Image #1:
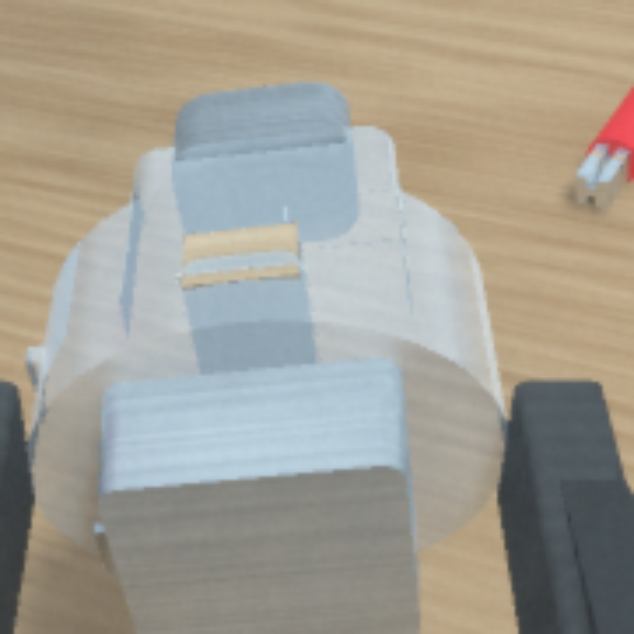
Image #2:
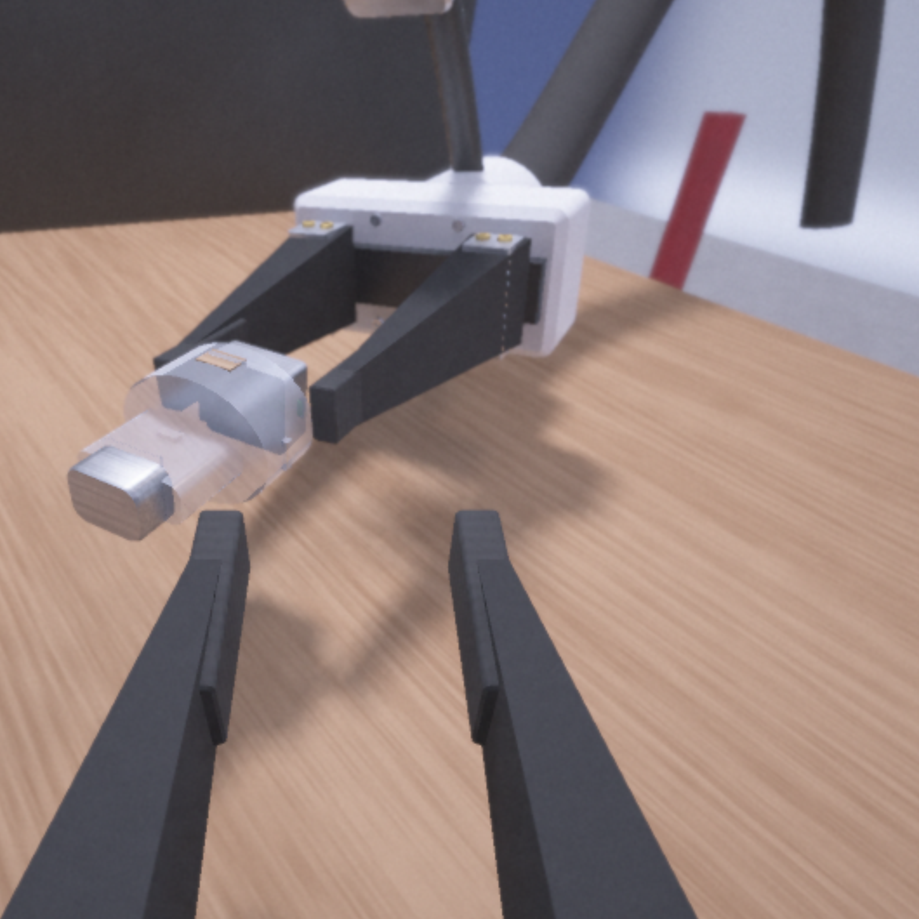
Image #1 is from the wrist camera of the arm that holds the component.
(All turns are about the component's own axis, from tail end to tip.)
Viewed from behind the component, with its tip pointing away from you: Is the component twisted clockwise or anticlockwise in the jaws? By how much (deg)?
anticlockwise, 8 degrees

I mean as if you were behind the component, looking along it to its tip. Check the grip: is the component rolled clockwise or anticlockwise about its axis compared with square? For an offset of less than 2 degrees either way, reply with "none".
anticlockwise

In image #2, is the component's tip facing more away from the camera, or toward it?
toward

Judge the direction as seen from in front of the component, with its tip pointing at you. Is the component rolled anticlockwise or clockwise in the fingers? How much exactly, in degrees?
clockwise, 8 degrees
